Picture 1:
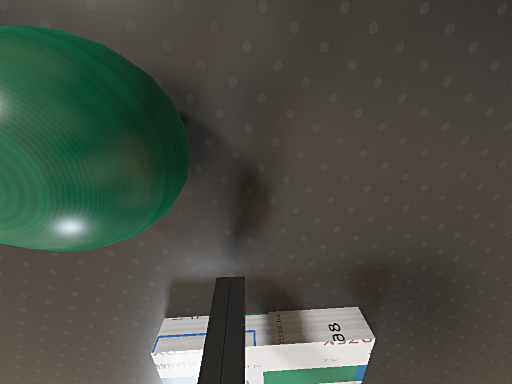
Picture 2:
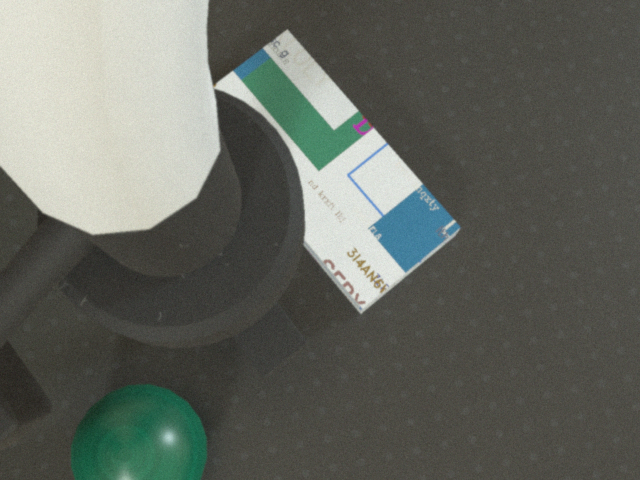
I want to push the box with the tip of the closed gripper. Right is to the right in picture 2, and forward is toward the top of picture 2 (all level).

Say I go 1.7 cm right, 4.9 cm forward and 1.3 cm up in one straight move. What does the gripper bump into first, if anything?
Nothing
